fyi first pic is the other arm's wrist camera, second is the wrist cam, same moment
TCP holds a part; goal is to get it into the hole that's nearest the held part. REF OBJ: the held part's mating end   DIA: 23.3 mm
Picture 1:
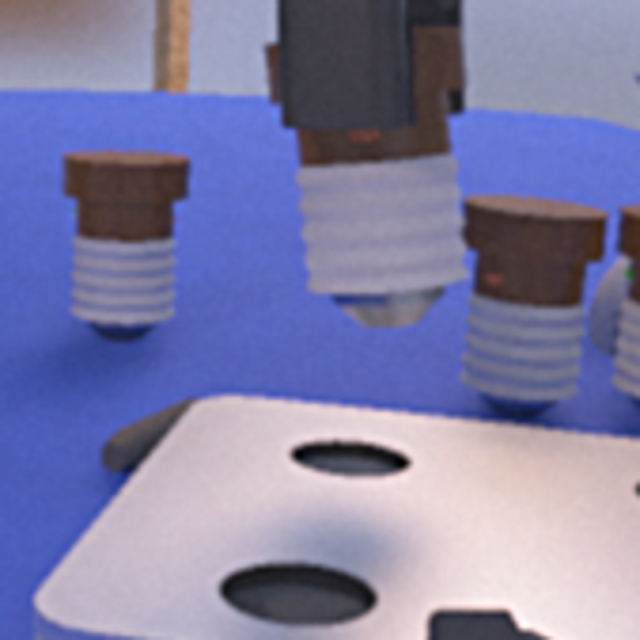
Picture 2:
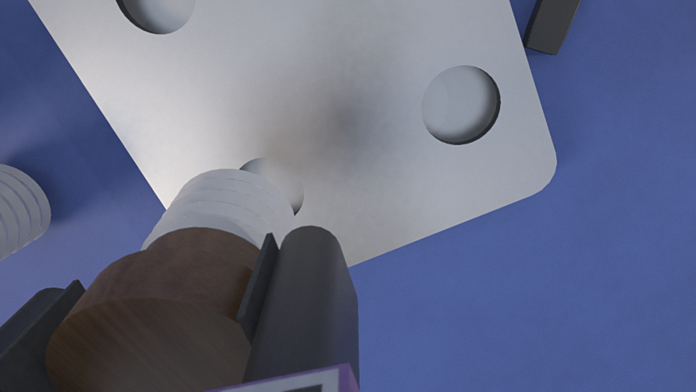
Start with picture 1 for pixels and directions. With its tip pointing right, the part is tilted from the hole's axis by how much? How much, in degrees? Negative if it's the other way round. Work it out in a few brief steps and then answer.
Tip at (391, 322)
30 mm back along its center line: (377, 176)
If it were straight, that would be at (401, 176)
The difference has a component of 24.1 px left
At about 4.96 px/mm, that's 24.1 / 4.96 = 4.9 mm
Its back end leans asin(4.9 / 30) = 9° that way, so its tip points right
=> 9
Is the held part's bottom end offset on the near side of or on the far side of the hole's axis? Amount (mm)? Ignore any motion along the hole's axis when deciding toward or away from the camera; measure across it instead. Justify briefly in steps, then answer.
Picture 1: tip at (391, 322), hole at (350, 457)
Picture 2: tip at (241, 206), hole at (268, 192)
Let g be the gap along the axis, d the offset away from picture 1's camera, and s the offset to the right in picture 1
s ≈ 6.3 mm
In picture 1 it looks 28.3 mm out along the axis: 0.95 g + 0.31 d = 28.3
In picture 2 it looks 7.6 mm out along the axis: 0.4 g + 0.81 d - 0.42 s = 7.6
Solving: g = 30.6 mm, d = -2.5 mm
=> near side, 2.5 mm
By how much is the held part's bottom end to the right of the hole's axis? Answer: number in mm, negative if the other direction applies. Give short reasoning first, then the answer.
Tip at (391, 322), hole at (350, 457)
Gap along the axis ≈ 30.6 mm
Pushed straight in, it lands at (379, 464)
Its miss has a component of 29.4 px right
Scale that way ≈ 4.69 px/mm
Offset = 29.4 / 4.69 = 6.3 mm
=> 6.3
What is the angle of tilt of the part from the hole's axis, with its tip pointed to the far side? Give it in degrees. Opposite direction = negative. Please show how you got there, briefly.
If it were straight, the part would be seen about 78° from end-on
It's seen about 80° from end-on
Its back end leans 80 - 78 = 2° to the far side, so its tip points to the near side
=> -2
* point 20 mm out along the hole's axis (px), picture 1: (357, 366)
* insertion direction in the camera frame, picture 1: [-0.04, 0.94, 0.35]
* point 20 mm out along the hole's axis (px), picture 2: (255, 213)
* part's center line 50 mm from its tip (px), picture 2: (186, 343)
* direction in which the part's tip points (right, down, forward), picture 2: [-0.01, -0.50, 0.87]
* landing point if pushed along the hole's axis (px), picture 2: (264, 174)
